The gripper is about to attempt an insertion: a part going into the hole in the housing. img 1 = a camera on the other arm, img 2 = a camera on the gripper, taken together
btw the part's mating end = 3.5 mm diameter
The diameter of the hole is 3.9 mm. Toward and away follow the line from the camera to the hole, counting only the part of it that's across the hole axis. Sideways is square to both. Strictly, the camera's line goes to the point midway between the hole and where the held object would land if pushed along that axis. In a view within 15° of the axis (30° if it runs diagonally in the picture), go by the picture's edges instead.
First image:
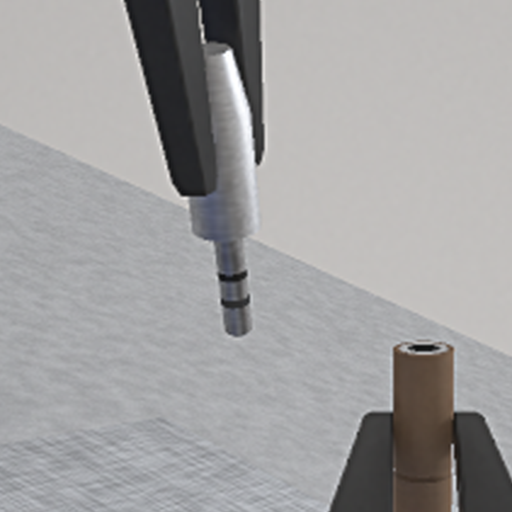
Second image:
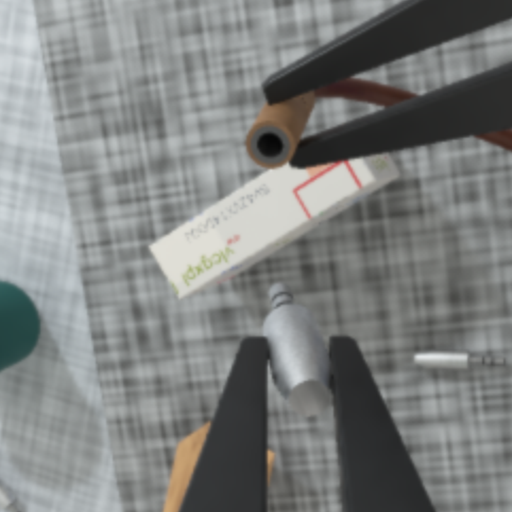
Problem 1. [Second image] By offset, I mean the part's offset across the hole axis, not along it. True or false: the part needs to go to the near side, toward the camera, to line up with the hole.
True
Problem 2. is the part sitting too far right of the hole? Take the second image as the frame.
yes
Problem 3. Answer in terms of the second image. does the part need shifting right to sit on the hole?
no
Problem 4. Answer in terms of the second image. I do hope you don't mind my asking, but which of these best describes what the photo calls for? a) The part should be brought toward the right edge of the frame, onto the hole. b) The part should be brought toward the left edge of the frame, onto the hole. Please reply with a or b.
b
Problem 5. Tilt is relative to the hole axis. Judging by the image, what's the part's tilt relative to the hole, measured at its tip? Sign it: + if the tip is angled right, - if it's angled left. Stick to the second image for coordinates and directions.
-13°
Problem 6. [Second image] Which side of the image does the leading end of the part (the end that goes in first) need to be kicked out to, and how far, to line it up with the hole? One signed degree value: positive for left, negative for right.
-13°
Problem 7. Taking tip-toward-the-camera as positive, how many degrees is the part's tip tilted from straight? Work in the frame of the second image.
-9 degrees
